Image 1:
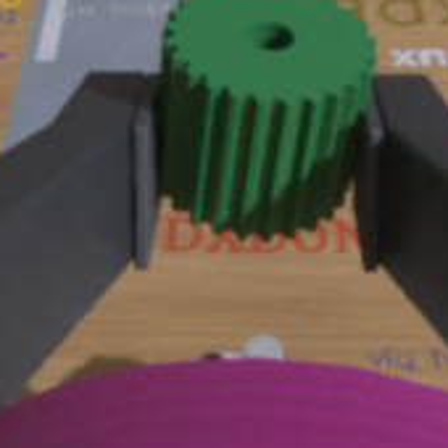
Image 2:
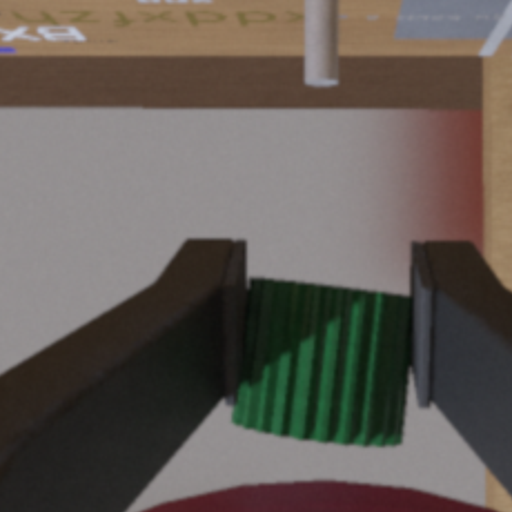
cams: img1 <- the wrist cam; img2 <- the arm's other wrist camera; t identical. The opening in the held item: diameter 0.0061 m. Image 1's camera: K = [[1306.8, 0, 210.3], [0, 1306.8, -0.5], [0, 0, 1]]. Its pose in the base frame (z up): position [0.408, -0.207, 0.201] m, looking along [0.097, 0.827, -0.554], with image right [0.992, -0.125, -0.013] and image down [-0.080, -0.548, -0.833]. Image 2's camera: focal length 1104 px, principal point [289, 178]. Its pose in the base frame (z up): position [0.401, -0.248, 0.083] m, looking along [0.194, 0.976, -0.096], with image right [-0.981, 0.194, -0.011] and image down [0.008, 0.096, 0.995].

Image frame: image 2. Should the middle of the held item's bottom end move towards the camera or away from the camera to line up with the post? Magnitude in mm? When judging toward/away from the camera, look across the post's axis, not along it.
2.7 mm towards
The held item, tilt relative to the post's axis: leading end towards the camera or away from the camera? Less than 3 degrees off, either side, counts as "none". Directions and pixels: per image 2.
none
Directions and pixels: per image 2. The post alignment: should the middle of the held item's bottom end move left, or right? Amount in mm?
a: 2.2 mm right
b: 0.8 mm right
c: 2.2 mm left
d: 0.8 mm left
c
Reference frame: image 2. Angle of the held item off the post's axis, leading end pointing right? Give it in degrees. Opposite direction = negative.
6
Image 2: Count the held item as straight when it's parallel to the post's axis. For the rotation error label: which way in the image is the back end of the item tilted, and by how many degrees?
Left, 6°
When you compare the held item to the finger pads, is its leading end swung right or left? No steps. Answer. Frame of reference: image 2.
right
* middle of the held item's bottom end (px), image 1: [250, 170]
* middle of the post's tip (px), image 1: [264, 350]
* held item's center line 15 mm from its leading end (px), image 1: [263, 84]
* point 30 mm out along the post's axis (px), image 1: [266, 197]
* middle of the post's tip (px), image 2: [321, 82]
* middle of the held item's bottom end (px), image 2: [333, 287]
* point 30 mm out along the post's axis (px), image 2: [319, 271]
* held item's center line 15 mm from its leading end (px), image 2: [322, 382]
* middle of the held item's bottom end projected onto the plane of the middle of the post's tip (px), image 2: [335, 85]
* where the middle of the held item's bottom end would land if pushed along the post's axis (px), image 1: [249, 335]
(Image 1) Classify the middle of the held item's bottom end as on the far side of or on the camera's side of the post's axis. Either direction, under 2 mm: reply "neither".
far side
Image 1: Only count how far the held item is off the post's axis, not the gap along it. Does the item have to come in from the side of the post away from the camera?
Yes
